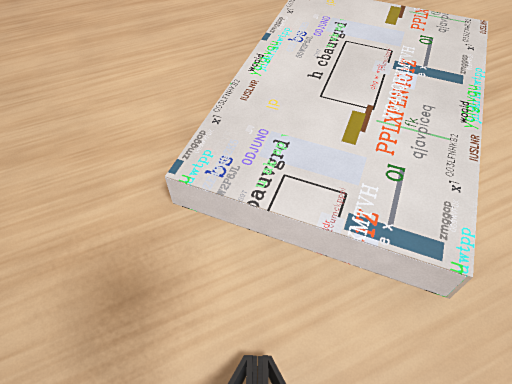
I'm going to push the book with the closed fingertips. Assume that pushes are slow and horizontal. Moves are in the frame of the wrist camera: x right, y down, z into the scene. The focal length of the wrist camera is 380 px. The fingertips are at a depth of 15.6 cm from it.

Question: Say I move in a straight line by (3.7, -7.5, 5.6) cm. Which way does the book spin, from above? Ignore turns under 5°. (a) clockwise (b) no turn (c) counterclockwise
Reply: b

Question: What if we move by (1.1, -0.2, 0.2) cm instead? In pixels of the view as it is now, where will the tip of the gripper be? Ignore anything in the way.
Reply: (283, 355)

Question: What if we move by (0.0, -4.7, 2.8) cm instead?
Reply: (257, 240)
